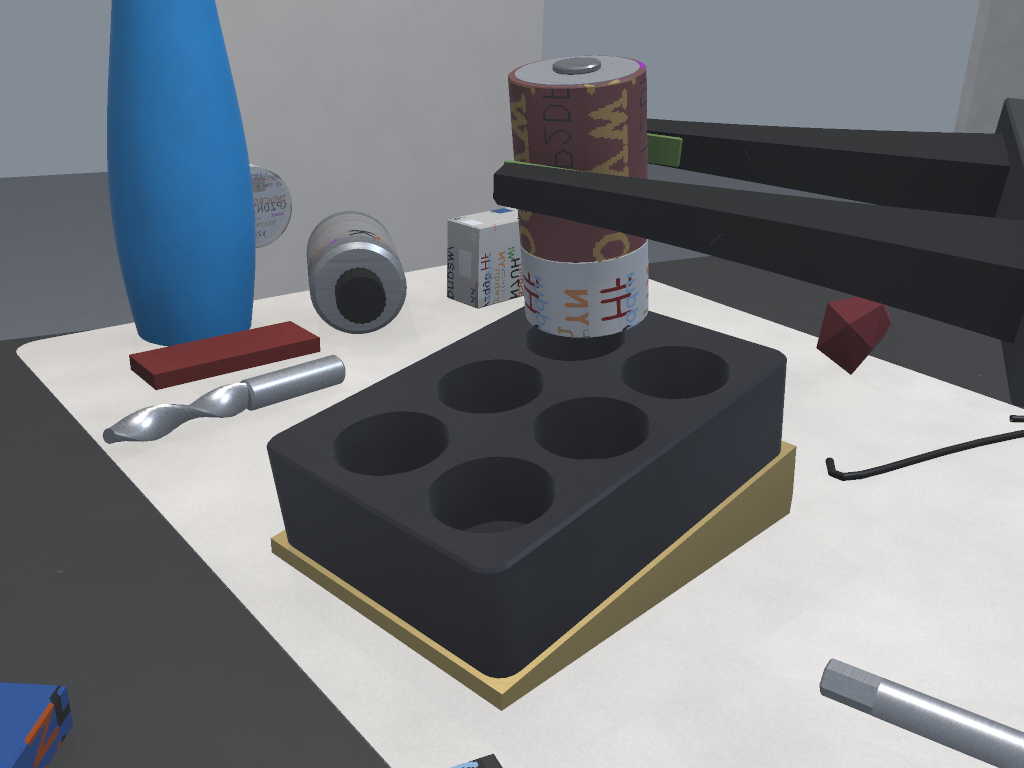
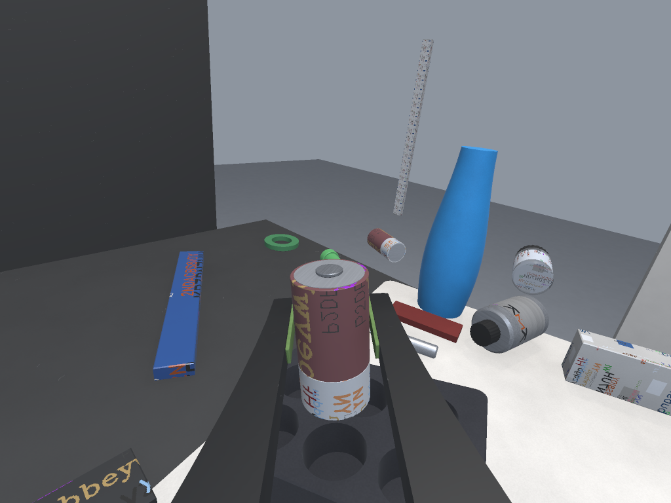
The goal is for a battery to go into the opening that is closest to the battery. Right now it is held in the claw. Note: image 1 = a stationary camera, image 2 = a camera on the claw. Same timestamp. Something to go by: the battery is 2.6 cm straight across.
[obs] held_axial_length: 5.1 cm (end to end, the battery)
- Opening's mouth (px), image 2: (334, 449)
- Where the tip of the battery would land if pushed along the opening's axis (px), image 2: (338, 448)
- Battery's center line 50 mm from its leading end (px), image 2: (329, 272)
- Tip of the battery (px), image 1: (586, 311)

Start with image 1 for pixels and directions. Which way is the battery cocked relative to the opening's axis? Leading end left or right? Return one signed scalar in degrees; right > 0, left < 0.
0
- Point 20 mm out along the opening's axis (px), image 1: (587, 347)
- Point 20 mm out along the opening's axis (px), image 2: (332, 410)
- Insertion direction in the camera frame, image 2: [0.04, 0.94, 0.34]
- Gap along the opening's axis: 27.8 mm
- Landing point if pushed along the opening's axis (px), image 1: (591, 422)

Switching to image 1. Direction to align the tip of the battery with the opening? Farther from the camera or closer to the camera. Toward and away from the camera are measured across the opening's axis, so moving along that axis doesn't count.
Closer
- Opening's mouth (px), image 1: (590, 426)
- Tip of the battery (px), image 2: (335, 393)
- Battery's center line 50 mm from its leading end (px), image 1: (576, 69)
